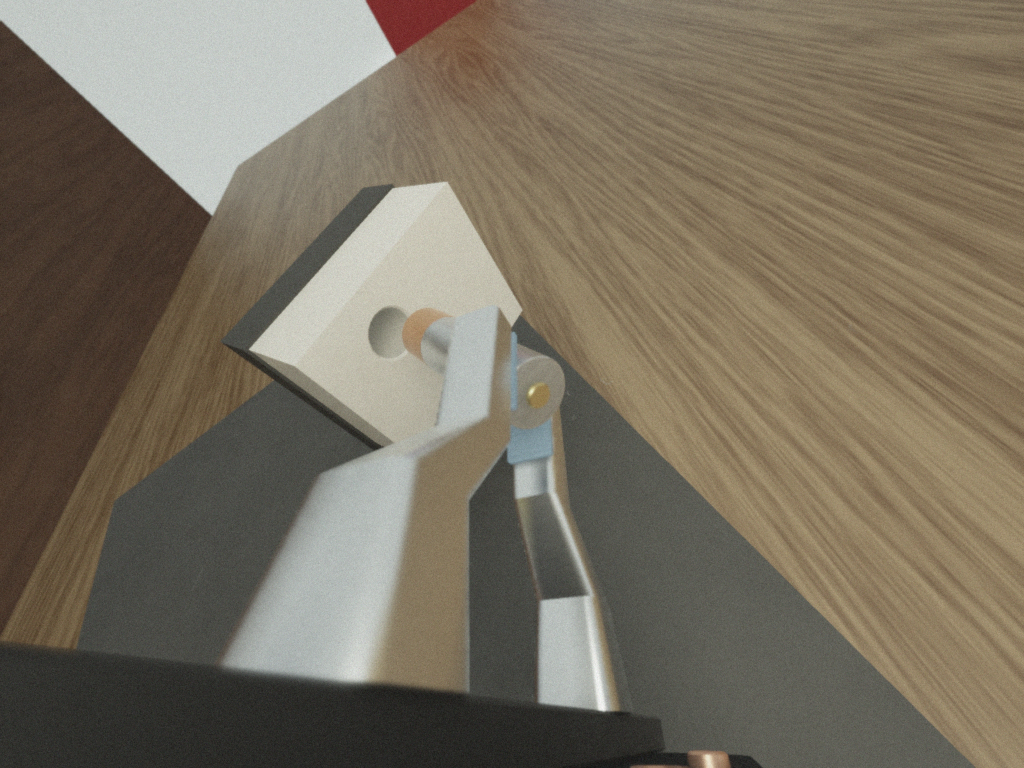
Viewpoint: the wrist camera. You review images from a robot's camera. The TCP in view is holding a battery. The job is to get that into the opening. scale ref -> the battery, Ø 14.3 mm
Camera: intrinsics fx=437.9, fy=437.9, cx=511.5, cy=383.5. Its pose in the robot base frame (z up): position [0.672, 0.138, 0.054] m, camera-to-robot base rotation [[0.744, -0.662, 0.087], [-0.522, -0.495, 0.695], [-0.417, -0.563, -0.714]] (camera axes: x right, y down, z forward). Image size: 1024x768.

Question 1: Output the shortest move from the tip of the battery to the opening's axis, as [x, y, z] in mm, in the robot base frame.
[-0.6, -0.2, -2.7]
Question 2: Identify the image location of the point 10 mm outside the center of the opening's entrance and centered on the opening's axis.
[413, 338]
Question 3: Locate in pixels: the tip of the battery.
[426, 333]
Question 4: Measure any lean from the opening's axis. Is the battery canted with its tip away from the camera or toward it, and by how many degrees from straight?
Tip away from the camera, 15°
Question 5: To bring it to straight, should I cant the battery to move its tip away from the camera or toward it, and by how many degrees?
Tip toward the camera, 15°
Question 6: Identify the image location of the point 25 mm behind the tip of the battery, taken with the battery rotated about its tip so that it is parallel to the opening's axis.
[496, 346]
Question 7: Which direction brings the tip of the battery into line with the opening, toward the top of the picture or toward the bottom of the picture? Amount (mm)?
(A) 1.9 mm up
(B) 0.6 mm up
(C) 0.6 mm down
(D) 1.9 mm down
D
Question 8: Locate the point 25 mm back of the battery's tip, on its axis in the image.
[470, 358]
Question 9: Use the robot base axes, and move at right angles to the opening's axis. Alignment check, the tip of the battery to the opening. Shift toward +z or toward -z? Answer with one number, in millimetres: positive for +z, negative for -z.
-2.7
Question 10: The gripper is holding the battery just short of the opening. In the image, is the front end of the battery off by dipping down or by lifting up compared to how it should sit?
up
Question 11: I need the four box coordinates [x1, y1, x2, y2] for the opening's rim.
[370, 307, 413, 359]
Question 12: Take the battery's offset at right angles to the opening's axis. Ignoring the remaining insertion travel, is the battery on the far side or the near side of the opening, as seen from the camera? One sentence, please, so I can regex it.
It is on the near side.
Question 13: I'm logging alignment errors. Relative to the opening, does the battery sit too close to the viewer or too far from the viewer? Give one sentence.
It sits too close to the viewer.
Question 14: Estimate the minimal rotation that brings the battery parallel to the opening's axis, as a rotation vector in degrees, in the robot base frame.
[8, 3, 15]
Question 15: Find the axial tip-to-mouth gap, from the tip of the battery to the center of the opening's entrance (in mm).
17.6
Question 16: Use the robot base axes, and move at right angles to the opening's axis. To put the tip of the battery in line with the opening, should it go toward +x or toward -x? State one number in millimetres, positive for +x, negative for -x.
-0.6
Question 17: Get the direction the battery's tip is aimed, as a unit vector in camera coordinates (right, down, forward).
[-0.55, -0.31, 0.78]
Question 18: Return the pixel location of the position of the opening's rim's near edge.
[370, 329]
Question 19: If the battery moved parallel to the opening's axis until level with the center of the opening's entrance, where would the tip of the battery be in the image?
[388, 326]
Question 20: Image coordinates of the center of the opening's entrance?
[392, 333]
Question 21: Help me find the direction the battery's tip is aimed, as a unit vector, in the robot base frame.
[-0.13, 0.98, -0.15]
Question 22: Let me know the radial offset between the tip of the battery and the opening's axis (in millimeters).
2.8
